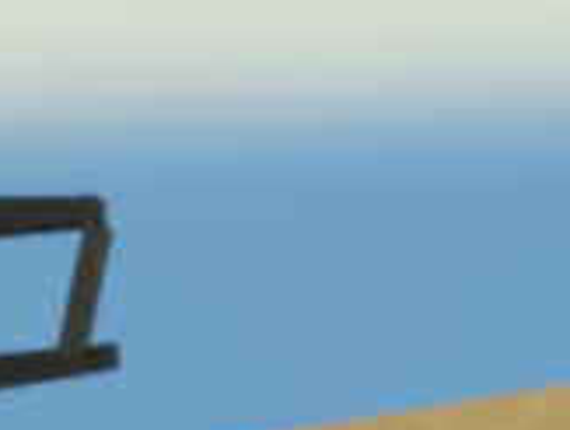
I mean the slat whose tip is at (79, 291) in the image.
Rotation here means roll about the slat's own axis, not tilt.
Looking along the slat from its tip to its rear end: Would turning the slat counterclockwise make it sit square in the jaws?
Yes

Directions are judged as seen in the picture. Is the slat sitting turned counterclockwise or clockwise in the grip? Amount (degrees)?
Clockwise, 17 degrees

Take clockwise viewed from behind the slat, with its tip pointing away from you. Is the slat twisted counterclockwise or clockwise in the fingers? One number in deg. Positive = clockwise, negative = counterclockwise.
-17
